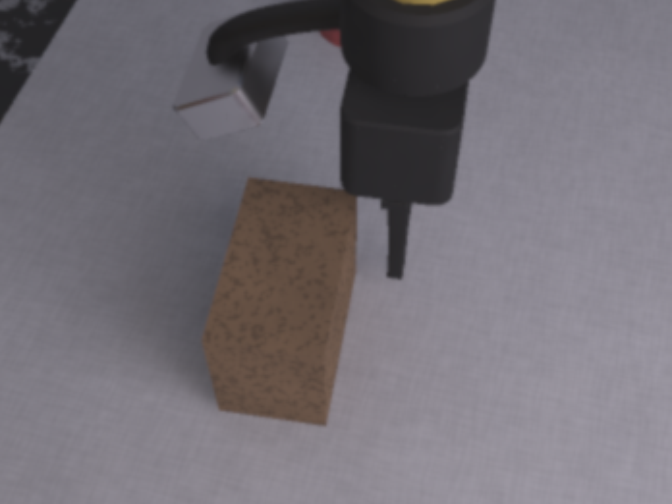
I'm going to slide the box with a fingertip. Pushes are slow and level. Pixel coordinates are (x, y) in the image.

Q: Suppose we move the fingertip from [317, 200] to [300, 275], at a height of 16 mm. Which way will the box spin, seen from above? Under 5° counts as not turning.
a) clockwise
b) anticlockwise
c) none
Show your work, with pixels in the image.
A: In the image, it goes mostly down.
The center of mass is at [287, 302]. Projected to the push's height, it's at [289, 323].
The push's line passes through the center of mass.
Pushing down, through the center of mass, slides it with almost no turn.
Answer: c
